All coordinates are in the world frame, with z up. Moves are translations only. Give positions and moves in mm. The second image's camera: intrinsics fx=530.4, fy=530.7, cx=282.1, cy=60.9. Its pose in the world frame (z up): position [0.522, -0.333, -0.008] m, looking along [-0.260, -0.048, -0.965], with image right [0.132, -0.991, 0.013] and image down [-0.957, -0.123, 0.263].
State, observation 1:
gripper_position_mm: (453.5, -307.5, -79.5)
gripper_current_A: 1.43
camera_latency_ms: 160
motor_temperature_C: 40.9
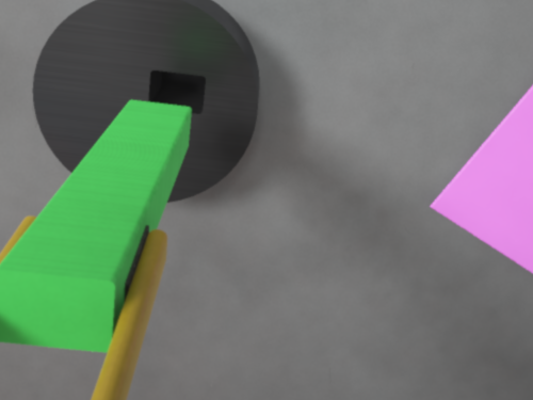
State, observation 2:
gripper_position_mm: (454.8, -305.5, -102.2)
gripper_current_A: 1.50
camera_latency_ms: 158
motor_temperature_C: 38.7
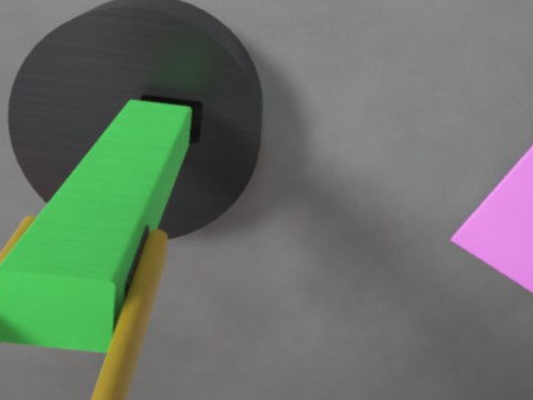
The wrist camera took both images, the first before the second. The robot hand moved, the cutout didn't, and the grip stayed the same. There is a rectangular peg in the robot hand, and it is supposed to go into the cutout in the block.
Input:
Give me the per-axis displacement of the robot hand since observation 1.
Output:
(1.3, 2.0, -22.7)
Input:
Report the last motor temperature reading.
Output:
38.7 C
